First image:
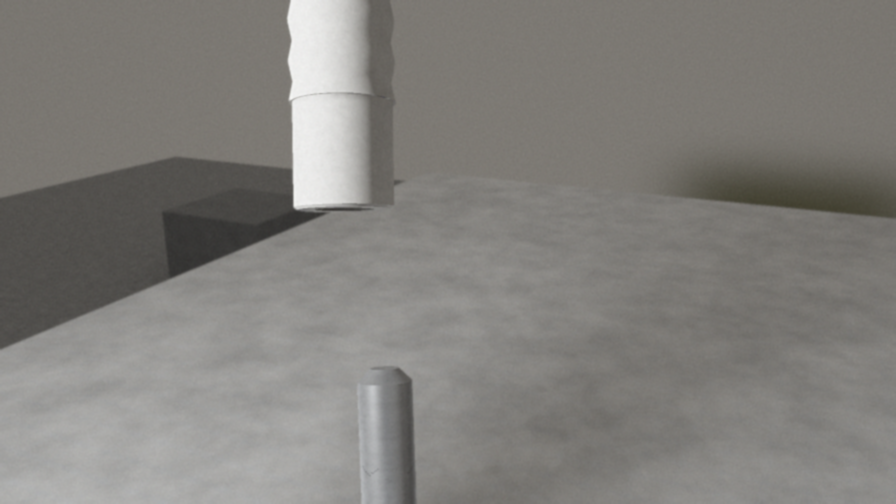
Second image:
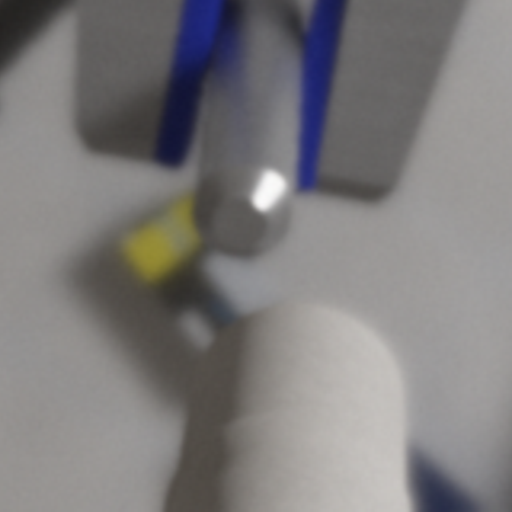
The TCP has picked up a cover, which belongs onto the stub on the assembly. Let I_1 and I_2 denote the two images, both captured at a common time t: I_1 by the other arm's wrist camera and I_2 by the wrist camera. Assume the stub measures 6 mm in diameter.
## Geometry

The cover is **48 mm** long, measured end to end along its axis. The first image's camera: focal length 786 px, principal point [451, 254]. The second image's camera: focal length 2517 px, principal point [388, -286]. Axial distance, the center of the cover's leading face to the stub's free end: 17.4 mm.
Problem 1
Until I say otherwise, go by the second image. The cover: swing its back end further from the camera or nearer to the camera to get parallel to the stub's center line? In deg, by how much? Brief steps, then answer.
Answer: If it were straight, the cover would be seen about 29° from end-on
It's seen about 29° from end-on
Its back end leans 29 - 29 = 0°
Final answer: 0°
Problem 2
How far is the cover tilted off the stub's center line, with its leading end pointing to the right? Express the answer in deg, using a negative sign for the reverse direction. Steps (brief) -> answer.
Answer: Leading end at [297, 398]
10 mm back along its center line: [288, 507]
If it were straight, that would be at [292, 508]
The difference has a component of 4.2 px to the left
At about 21.78 px/mm, that's 4.2 / 21.78 = 0.2 mm
Its back end leans asin(0.2 / 10) = 1° that way, so its leading end points to the right
Final answer: 1
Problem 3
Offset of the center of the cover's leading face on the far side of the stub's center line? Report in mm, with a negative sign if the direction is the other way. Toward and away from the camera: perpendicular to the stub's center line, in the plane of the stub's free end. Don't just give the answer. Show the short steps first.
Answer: The second image: leading end at [297, 398], stub at [240, 223]
The first image: leading end at [344, 209], stub at [384, 368]
Let g be the gap along the axis, d the offset away from the second image's camera, and s the offset to the right in the second image
s ≈ 3.7 mm
In the second image it looks 8.2 mm out along the axis: 0.44 g + 0.9 d - 0.03 s = 8.2
In the first image it looks 17.3 mm out along the axis: 0.99 g + 0.13 d = 17.3
Solving: g = 17.4 mm, d = 0.7 mm
Final answer: 0.7
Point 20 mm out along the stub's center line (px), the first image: [377, 183]
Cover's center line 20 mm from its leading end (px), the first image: [341, 26]
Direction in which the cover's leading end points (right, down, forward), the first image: [0.02, 1.00, 0.00]
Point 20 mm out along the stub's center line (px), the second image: [221, 405]
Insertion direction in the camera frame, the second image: [-0.01, -0.25, 0.97]
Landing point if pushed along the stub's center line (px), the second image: [304, 241]
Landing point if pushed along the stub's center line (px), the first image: [350, 368]
